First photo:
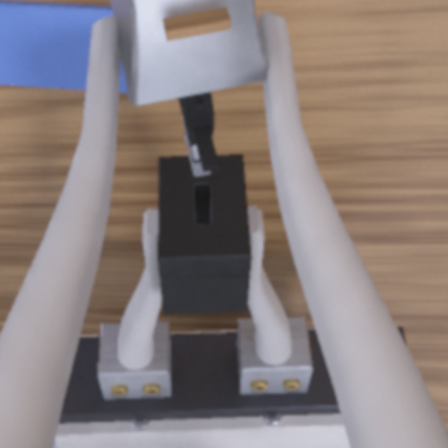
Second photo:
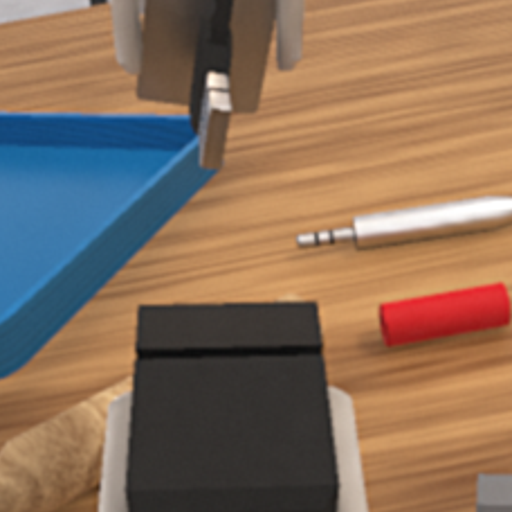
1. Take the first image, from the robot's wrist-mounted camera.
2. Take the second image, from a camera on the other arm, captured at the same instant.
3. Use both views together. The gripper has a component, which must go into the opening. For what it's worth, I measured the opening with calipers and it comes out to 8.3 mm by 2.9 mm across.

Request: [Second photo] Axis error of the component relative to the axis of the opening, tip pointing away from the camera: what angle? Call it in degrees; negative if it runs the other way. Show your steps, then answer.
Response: Tip at [215, 139]
30 mm back along its center line: [205, 23]
If it were straight, that would be at [214, 21]
The difference has a component of 2.4 px away from the camera
At about 7.34 px/mm, that's 2.4 / 7.34 = 0.3 mm
Its back end leans asin(0.3 / 30) = 1° that way, so its tip points towards the camera
Answer: -1

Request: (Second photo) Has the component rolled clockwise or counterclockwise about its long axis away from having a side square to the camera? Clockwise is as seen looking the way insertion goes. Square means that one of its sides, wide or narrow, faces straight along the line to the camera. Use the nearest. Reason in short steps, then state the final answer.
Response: Across its tip, its midline runs from [205, 138] to [226, 140]
Square to the camera, that would run from [205, 140] to [226, 138]
So it's rolled about 13° counterclockwise
Answer: counterclockwise

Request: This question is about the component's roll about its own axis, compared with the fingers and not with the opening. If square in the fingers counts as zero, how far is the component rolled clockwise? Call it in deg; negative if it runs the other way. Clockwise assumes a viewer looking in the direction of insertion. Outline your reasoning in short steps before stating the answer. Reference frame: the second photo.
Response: Across its tip, its midline runs from [205, 138] to [226, 140]
Square in the fingers, that would run from [205, 140] to [226, 139]
So it's rolled about 10° counterclockwise
Answer: -10

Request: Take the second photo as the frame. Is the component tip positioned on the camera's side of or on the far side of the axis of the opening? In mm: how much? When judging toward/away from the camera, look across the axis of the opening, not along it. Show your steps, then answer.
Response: The second photo: tip at [215, 139], opening at [230, 385]
The first photo: tip at [197, 154], opening at [202, 203]
Let g be the gap along the axis, d the offset away from the second photo's camera, and s the offset to the right in the second photo
s ≈ -1.0 mm
In the second photo it looks 28.0 mm out along the axis: 0.7 g - 0.72 d = 28.0
In the first photo it looks 7.1 mm out along the axis: 0.52 g + 0.85 d + 0.02 s = 7.1
Solving: g = 29.8 mm, d = -9.9 mm
Answer: camera's side, 9.9 mm

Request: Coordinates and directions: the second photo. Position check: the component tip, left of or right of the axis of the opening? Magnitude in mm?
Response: left, 1.0 mm

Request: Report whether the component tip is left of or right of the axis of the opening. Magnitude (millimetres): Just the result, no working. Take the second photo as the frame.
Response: left, 1.0 mm

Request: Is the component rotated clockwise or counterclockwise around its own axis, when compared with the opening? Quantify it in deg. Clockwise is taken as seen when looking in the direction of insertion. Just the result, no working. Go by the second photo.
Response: counterclockwise, 10°

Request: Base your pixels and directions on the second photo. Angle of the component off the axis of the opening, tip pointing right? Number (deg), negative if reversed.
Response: +2

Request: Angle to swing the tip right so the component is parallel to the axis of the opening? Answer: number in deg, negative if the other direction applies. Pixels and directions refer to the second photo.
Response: -2
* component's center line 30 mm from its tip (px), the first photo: [184, 7]
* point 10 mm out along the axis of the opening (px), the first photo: [202, 172]
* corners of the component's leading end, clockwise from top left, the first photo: [184, 135], [200, 132], [210, 173], [194, 177]
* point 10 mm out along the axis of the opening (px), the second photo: [228, 320]
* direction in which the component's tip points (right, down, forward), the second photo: [0.08, 0.72, -0.69]
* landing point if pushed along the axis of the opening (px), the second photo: [218, 309]
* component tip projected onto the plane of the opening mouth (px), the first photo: [199, 252]

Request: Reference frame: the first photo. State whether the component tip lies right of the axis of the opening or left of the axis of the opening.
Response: left
